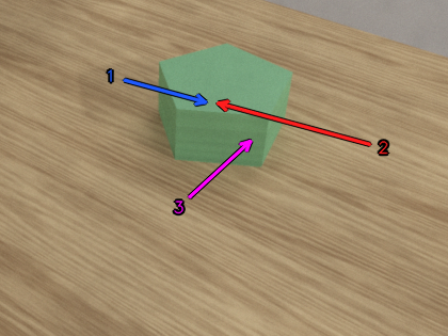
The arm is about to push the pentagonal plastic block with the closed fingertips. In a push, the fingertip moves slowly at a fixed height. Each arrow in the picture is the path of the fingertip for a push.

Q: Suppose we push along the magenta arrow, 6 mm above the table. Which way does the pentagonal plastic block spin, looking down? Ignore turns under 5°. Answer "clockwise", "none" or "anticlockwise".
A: anticlockwise
